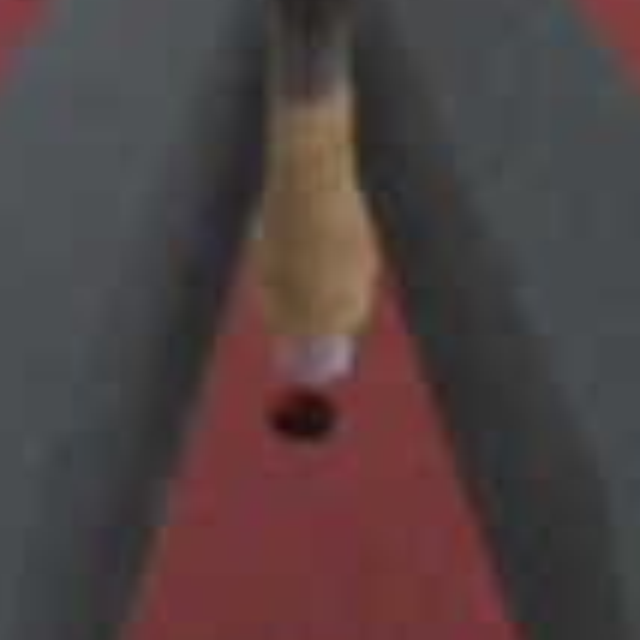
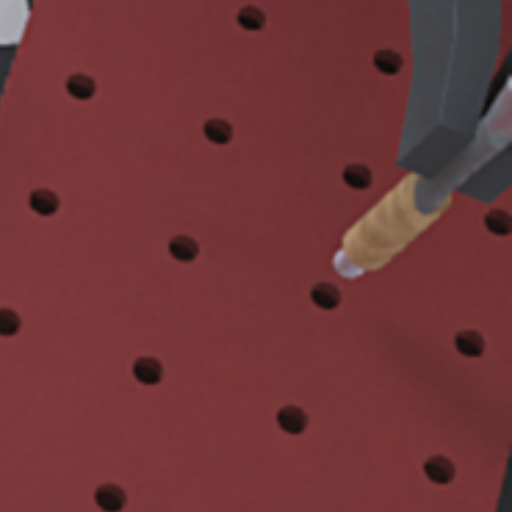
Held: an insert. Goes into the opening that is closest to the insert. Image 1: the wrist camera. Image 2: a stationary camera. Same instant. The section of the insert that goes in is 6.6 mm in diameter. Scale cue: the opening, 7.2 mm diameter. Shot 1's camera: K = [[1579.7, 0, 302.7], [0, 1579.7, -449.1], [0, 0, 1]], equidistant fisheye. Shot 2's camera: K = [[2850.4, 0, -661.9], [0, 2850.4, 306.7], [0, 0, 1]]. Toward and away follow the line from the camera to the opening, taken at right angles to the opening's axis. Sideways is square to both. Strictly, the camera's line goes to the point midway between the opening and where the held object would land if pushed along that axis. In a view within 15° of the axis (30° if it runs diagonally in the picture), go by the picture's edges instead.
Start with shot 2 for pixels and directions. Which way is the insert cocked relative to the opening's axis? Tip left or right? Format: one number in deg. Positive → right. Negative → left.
-7.0

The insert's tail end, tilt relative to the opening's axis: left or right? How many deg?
7.0° right

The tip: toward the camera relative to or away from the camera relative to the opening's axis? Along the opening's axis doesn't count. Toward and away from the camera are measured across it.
Away

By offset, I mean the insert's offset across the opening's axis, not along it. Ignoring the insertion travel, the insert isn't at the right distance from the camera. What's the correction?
Bring it closer to the camera.
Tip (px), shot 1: (313, 357)
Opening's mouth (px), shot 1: (302, 414)
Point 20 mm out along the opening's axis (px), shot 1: (327, 291)
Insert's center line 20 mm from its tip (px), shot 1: (310, 217)
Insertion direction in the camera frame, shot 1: [-0.11, 0.91, 0.39]
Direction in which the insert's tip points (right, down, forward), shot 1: [0.01, 0.92, 0.39]
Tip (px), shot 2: (347, 264)
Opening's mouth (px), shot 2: (326, 295)
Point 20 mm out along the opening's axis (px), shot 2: (354, 256)
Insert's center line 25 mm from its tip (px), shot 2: (397, 219)
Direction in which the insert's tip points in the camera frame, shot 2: [-0.12, 0.39, 0.92]
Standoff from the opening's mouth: 12.4 mm
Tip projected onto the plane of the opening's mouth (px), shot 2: (330, 288)
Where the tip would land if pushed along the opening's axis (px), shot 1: (298, 429)

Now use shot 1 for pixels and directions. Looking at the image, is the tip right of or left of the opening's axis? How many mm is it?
0.1 mm left
